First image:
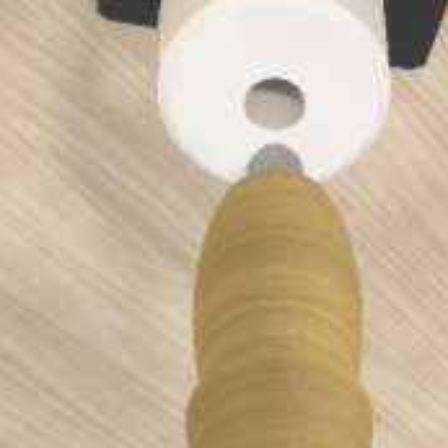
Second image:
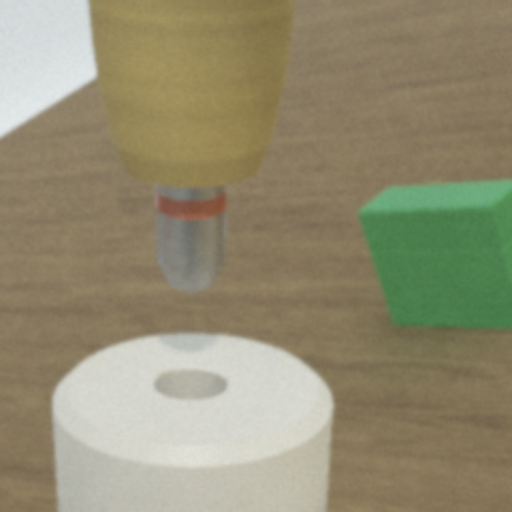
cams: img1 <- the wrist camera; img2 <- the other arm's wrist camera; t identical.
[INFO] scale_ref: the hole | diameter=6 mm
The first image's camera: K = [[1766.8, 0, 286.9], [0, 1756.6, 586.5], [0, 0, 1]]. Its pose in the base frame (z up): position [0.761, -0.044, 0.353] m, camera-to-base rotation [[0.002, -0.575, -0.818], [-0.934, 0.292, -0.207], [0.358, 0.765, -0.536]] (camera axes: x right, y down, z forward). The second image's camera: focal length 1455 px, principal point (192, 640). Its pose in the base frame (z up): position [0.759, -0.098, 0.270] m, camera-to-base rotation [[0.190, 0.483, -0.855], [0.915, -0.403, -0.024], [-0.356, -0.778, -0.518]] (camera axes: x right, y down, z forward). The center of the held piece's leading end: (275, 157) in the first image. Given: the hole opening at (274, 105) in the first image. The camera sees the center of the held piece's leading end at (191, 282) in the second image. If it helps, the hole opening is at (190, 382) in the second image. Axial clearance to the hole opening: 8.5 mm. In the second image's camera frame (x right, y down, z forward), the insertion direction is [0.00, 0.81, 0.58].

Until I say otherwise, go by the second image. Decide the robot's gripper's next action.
It's lined up and straight, so push it straight in.
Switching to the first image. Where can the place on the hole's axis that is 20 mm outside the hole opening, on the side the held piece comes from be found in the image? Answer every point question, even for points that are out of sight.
(276, 233)
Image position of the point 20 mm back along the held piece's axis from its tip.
(277, 293)
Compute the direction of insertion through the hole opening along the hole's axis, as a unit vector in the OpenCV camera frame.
[-0.01, -0.75, 0.66]
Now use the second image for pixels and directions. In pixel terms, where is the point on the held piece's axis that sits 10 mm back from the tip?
(191, 152)
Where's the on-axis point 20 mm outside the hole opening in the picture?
(191, 131)
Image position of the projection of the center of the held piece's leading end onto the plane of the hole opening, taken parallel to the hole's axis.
(190, 382)
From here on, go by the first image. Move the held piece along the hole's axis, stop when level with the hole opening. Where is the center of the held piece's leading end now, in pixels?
(274, 105)
